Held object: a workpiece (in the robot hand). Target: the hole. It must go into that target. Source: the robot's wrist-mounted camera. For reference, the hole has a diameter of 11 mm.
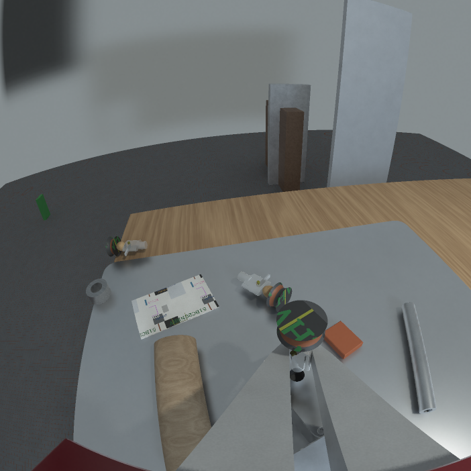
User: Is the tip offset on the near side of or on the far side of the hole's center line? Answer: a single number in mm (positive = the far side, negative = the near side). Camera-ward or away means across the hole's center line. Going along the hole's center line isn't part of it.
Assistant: 2.9

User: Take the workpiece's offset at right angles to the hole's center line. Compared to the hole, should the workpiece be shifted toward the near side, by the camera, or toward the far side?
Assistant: Toward the near side, 2.9 mm.

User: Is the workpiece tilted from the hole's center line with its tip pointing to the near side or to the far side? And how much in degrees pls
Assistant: 0.0°

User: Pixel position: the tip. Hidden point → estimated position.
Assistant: (297, 366)

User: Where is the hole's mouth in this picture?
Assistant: (296, 374)

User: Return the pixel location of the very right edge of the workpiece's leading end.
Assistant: (304, 366)

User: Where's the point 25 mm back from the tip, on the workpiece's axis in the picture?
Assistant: (299, 348)

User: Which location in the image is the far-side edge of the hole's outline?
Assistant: (297, 367)

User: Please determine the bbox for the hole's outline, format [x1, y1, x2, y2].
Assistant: [288, 367, 304, 381]

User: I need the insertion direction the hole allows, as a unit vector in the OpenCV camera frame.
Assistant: [-0.06, 0.81, 0.58]

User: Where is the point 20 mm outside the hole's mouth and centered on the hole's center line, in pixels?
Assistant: (297, 362)

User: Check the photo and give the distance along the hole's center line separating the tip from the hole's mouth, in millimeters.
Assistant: 7.9

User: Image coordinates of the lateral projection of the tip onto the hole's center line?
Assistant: (297, 370)

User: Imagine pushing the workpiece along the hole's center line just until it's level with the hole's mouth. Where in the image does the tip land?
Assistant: (297, 371)

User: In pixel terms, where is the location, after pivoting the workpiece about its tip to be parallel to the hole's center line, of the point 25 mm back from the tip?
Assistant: (299, 348)
